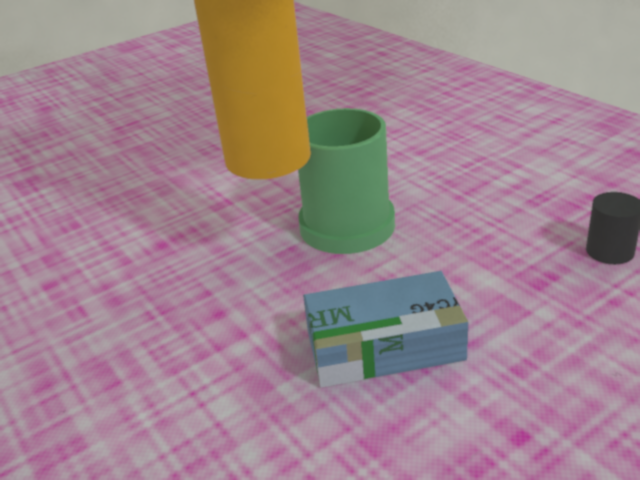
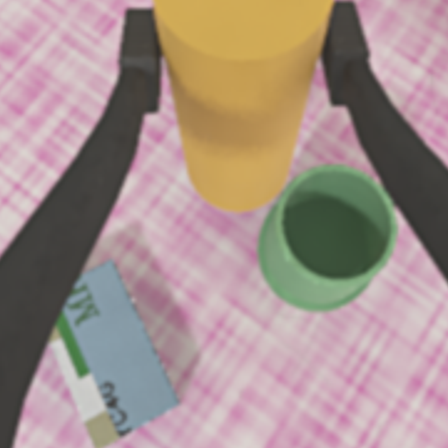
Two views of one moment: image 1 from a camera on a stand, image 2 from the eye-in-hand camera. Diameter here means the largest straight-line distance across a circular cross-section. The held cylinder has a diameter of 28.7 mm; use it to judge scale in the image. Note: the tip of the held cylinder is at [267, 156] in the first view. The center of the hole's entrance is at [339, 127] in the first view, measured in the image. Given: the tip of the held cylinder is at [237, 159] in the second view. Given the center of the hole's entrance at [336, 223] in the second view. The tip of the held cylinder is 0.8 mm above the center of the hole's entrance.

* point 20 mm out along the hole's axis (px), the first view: [335, 73]
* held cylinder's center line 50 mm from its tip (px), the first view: [245, 8]
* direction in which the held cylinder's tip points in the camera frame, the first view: [0.09, 0.80, 0.60]
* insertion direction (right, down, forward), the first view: [0.09, 0.82, 0.56]
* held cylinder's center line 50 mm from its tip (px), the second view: [239, 101]
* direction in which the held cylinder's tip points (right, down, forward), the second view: [0.00, 0.39, 0.92]
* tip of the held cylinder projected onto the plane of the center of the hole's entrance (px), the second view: [237, 160]
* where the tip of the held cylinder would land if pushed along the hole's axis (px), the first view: [267, 158]

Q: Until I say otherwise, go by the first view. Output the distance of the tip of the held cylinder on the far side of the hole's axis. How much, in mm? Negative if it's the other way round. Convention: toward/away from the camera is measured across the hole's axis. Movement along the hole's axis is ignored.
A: -18.0

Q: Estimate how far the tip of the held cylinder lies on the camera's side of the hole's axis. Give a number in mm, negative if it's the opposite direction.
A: 18.0

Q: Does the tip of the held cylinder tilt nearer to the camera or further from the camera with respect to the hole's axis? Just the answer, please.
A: further

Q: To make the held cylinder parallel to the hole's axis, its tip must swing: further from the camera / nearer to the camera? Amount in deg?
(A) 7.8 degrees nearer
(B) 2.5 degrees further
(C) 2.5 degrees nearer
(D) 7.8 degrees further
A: C

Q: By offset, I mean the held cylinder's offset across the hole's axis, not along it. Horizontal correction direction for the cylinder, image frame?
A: right

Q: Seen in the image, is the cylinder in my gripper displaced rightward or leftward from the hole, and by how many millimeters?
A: Leftward, 25.7 mm

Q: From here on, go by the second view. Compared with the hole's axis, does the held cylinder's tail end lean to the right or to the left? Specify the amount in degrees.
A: left, 2.3 degrees

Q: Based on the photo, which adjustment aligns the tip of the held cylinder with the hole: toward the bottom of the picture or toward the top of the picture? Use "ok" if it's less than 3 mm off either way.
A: down

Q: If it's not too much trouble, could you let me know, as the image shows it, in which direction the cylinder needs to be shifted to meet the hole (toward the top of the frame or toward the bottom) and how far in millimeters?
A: Toward the bottom of the frame, 17.0 mm
